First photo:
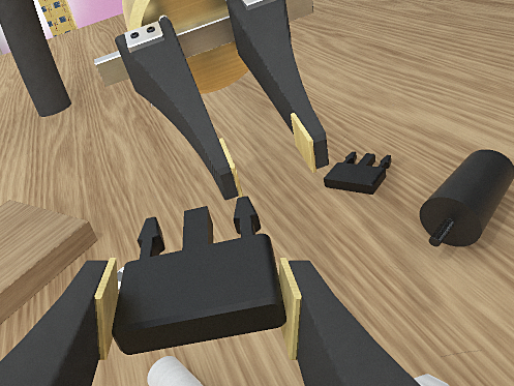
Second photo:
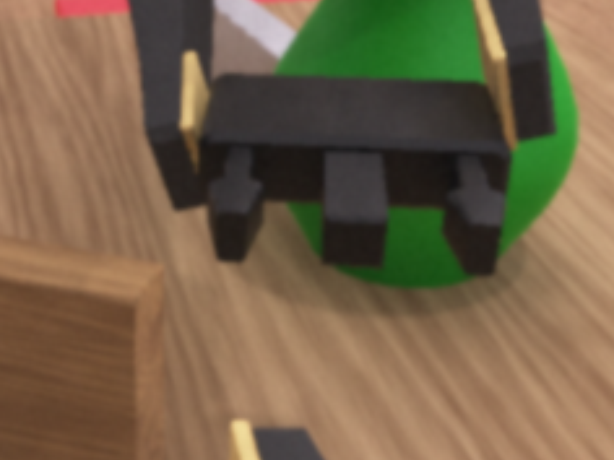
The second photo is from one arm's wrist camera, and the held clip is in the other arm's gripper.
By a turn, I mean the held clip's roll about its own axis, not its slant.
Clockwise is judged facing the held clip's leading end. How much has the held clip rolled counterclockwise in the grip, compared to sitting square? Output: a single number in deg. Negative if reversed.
-16
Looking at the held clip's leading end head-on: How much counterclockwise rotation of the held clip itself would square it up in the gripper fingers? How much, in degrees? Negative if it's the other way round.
+16
